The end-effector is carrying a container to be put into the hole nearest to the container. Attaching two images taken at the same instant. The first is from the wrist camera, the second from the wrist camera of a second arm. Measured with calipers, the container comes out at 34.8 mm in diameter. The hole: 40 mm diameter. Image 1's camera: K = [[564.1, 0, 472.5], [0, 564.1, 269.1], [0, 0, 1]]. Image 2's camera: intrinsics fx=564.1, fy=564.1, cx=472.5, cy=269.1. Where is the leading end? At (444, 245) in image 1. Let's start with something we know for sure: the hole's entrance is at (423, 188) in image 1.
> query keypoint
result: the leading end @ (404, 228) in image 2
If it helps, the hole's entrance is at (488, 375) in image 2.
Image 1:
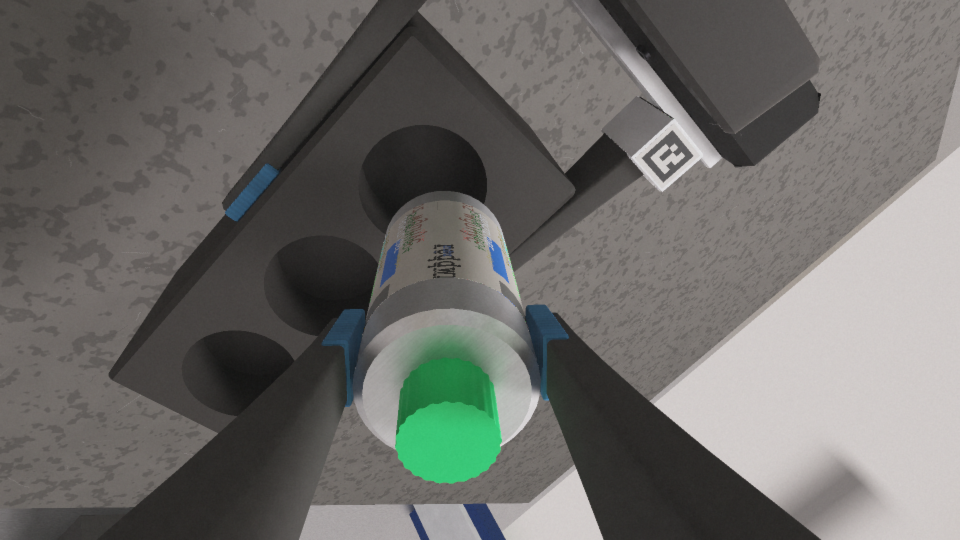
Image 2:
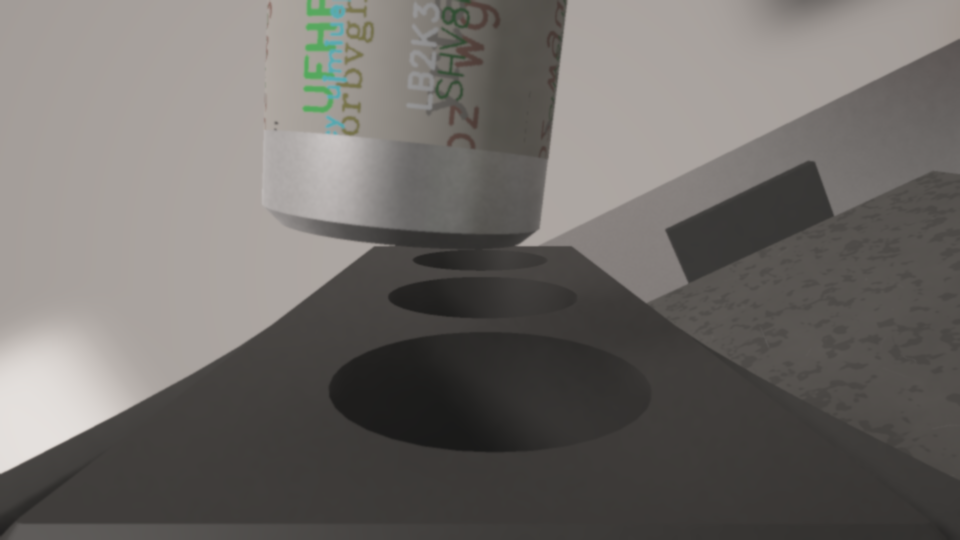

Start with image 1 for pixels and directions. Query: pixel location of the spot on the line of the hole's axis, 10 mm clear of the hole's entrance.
(425, 201)
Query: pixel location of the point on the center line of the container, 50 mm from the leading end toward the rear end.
(446, 337)
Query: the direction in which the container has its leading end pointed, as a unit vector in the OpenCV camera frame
[-0.05, -0.43, 0.90]
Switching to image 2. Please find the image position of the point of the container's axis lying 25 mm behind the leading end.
(419, 25)
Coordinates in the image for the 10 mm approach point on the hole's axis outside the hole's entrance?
(489, 299)
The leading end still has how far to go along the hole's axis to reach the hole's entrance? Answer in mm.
18.5 mm
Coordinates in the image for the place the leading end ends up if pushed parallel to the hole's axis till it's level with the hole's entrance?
(407, 364)
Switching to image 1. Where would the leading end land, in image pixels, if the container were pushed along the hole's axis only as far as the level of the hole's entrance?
(440, 219)
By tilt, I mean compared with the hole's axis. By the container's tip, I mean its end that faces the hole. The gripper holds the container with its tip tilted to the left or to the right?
The tip is tilted to the right.
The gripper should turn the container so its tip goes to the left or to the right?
So the tip goes to the left.
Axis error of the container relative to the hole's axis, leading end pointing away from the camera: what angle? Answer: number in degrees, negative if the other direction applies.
5
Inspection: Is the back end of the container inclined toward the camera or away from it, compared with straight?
The back end is inclined 5° toward the camera.
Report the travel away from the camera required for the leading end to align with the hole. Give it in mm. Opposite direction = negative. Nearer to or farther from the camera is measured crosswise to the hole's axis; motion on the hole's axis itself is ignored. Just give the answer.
-11.1
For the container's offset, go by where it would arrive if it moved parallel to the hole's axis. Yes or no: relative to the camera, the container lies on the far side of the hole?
Yes
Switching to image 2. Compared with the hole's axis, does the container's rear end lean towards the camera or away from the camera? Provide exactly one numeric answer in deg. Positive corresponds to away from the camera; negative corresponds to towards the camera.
-1
